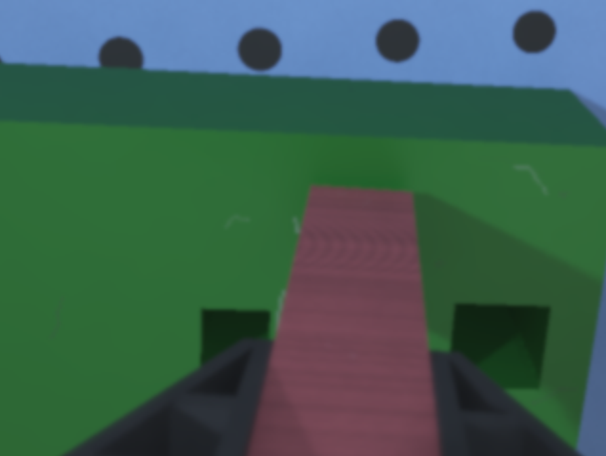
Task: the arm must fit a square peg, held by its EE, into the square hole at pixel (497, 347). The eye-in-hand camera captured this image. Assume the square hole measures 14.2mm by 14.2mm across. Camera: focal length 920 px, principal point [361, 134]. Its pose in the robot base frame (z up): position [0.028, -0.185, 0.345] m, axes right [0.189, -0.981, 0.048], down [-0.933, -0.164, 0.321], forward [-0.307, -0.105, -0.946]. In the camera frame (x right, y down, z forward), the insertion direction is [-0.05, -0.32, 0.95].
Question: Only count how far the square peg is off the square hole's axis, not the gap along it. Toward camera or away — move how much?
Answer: 24.2 mm away from the camera.
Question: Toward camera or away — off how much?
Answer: 24.2 mm toward the camera.
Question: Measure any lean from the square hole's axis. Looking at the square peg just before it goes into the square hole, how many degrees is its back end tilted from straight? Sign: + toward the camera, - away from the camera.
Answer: +5°
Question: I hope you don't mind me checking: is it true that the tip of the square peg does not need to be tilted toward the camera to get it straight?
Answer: No
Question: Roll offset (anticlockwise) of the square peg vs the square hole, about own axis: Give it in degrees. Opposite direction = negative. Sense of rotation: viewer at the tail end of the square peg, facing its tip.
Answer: 0
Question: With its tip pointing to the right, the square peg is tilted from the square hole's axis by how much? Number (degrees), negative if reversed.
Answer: 3
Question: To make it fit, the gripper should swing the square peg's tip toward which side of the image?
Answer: Left
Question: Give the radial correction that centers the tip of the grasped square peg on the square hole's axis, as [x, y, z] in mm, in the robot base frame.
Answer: [-15.6, -24.2, 0.0]
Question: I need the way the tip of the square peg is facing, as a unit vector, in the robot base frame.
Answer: [-0.05, -0.08, -1.00]
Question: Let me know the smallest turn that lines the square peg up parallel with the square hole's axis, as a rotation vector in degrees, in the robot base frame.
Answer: [5, -3, 0]
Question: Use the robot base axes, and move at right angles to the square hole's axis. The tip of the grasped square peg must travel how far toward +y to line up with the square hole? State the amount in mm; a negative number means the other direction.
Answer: -24.2
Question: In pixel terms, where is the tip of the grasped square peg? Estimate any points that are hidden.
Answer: [358, 235]
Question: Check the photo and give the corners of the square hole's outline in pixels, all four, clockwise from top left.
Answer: [454, 303], [551, 306], [539, 389], [446, 387]
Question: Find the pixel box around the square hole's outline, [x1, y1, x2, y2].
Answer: [446, 303, 551, 389]
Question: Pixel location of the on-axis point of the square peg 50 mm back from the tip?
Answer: [345, 449]
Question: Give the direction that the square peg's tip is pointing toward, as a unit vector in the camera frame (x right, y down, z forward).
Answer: [0.02, -0.26, 0.97]
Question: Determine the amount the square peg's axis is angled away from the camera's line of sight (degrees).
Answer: 21°
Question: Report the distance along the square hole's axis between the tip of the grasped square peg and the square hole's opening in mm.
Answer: 2.8 mm
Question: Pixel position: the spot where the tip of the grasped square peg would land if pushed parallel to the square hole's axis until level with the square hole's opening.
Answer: [357, 227]
